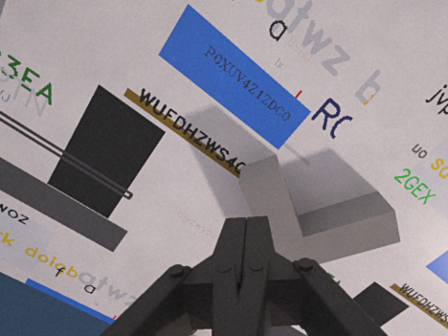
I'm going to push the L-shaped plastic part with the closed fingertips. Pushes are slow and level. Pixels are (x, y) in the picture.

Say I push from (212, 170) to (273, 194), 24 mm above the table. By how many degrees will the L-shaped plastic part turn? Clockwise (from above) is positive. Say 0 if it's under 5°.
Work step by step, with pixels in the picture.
In the picture, it goes mostly right.
The center of mass is at (308, 221). Projected to the push's height, it's at (309, 226).
The push's line passes above the center of mass.
Pushing right, above the center of mass, turns it clockwise.
Answer: 20
